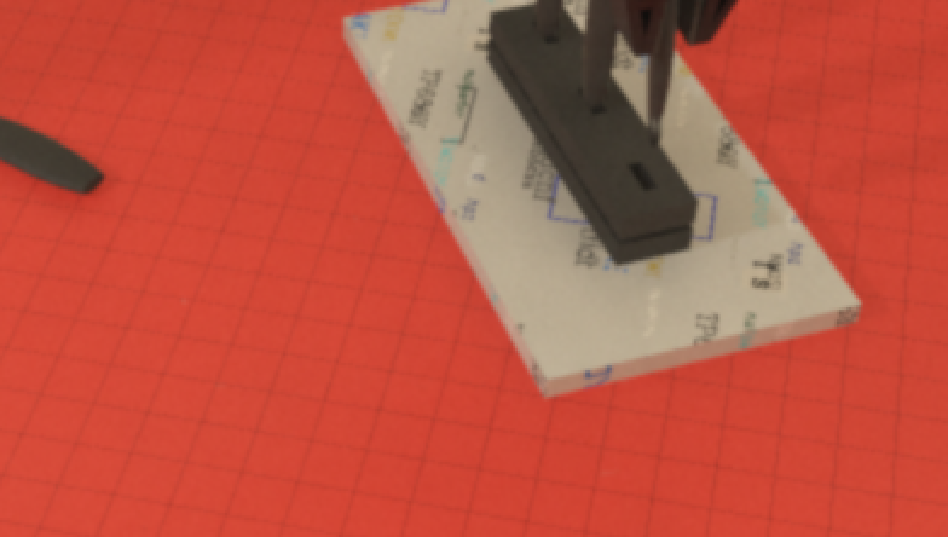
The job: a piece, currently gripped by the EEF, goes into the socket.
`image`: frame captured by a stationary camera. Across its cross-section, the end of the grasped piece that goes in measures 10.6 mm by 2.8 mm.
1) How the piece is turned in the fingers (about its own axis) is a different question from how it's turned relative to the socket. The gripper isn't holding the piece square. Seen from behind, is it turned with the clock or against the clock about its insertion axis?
It's turned with the clock.
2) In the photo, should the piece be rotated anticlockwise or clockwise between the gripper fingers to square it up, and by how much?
It should be rotated 18° anticlockwise between the fingers.
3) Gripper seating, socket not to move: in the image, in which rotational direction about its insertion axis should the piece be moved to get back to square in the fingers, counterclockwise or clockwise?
Counterclockwise
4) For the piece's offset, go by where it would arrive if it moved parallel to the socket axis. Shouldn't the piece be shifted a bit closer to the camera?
Yes
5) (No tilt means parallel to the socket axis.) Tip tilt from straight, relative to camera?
10° away from the camera.
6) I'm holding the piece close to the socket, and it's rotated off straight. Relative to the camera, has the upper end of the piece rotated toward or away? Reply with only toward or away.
toward
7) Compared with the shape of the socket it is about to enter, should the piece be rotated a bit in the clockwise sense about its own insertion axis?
No
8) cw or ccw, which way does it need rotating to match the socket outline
ccw
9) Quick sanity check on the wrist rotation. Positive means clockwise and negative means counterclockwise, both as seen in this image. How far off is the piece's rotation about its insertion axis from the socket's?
18°
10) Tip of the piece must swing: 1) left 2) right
1
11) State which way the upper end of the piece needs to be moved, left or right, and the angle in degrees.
Right, 2 degrees
